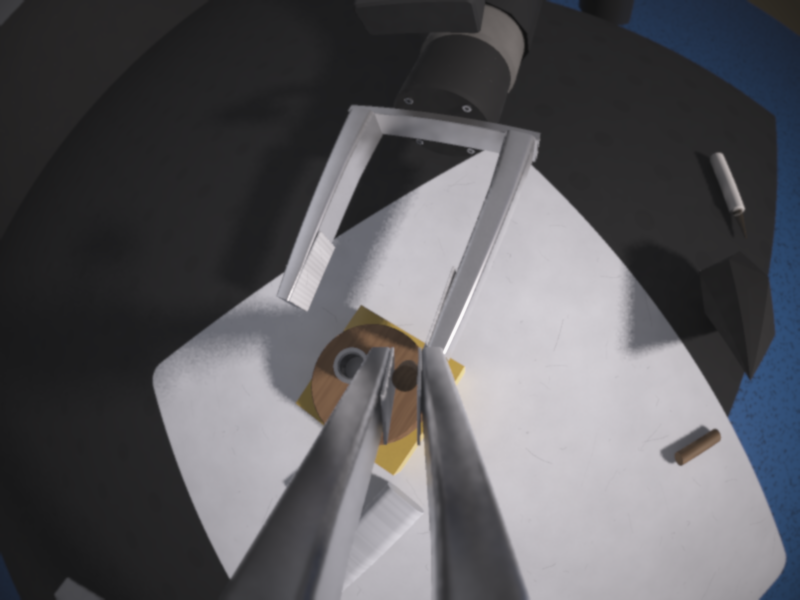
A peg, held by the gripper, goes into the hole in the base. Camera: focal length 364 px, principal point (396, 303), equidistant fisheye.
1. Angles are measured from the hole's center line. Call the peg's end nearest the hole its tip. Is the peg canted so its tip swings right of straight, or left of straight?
Left
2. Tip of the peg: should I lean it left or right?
Right.
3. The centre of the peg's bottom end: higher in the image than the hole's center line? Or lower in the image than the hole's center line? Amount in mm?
Lower, 3 mm
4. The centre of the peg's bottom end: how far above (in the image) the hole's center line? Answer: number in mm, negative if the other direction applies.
-3
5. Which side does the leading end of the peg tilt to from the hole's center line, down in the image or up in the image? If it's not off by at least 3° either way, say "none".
Up
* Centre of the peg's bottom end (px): (408, 370)
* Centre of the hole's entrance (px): (350, 365)
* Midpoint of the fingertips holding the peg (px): (406, 368)
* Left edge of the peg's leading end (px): (398, 370)
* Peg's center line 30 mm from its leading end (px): (405, 377)
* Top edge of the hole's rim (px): (351, 353)
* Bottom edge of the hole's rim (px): (350, 377)
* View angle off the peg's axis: 5.6°
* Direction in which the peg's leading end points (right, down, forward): [0.08, 0.09, 0.99]
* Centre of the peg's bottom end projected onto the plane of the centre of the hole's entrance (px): (409, 370)
